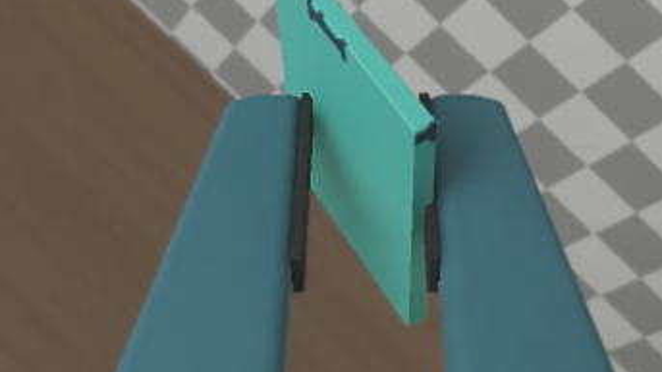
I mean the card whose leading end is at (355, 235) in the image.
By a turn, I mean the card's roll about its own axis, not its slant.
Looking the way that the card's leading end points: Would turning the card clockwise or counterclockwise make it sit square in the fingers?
Clockwise
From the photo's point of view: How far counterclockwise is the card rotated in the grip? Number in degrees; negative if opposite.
31
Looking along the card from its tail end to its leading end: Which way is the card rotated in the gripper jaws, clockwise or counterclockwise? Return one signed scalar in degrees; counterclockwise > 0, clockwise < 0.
31
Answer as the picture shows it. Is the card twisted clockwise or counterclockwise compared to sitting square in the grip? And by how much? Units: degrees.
31° counterclockwise
